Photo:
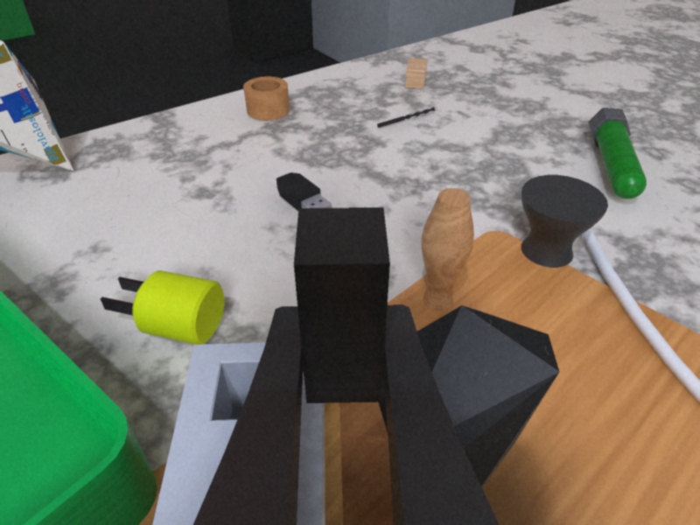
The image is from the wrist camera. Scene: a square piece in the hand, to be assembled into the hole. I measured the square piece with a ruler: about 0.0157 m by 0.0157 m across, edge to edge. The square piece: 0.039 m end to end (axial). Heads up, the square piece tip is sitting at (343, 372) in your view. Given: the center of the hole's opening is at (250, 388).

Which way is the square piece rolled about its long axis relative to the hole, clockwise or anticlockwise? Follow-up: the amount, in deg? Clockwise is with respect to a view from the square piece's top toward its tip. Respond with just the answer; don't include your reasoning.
1 degree clockwise
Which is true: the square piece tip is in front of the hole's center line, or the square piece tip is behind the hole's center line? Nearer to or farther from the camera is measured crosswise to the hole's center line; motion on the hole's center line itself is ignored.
In front
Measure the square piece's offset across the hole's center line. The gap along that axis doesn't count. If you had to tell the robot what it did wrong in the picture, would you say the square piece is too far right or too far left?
I'd say it's too far right.
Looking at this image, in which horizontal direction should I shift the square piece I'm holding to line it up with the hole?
To the left.
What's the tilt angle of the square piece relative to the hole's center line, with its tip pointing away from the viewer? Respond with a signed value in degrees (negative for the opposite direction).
0
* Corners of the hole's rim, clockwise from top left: (221, 362), (286, 360), (282, 416), (211, 419)
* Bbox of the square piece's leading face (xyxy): [306, 344, 380, 403]
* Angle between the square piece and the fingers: 90 degrees
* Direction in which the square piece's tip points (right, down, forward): [0.00, 0.75, 0.66]
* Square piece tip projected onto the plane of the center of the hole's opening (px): (343, 395)
